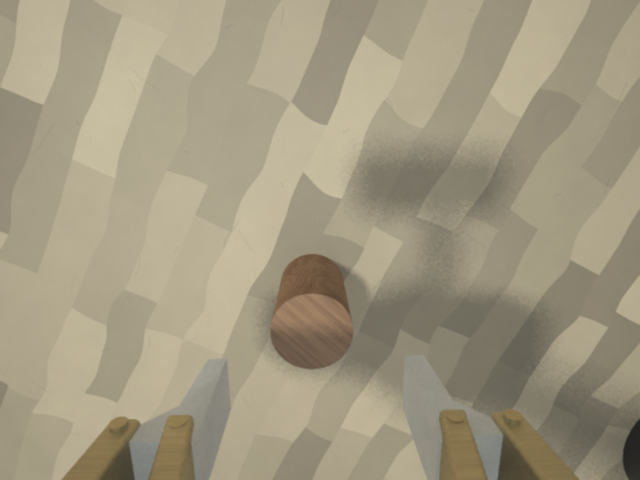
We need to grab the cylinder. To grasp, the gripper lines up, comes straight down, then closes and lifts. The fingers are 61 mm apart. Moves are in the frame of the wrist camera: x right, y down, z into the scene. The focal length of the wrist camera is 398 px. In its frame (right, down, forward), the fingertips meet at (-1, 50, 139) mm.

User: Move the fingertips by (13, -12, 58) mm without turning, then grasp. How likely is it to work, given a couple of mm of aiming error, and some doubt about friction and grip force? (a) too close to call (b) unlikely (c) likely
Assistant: b
